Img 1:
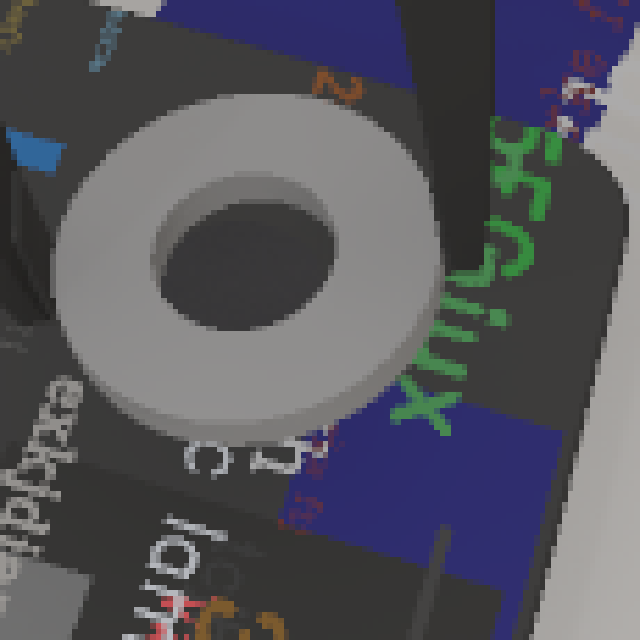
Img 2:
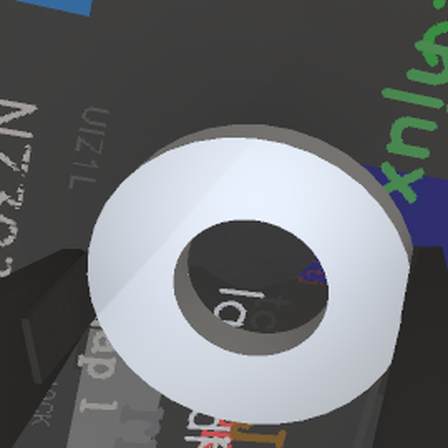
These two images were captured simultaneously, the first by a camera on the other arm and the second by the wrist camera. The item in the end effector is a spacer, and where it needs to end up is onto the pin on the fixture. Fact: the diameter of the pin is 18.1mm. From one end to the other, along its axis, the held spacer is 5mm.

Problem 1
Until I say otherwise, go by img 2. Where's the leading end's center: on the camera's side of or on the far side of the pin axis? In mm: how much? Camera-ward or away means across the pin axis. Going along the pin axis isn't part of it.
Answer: far side, 3 mm

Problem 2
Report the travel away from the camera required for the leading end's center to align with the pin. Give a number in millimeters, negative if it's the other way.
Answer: -3

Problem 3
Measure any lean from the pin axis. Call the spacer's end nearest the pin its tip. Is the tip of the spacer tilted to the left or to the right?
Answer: The tip is tilted to the right.

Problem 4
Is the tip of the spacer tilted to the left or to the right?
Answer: The tip is tilted to the right.
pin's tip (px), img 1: (245, 290)
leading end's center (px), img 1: (252, 277)
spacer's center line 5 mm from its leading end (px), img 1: (244, 251)
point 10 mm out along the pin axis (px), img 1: (254, 240)
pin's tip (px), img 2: (259, 229)
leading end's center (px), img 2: (261, 269)
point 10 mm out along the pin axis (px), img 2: (260, 263)
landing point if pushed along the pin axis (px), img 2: (260, 245)
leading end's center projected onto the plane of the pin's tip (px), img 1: (245, 310)
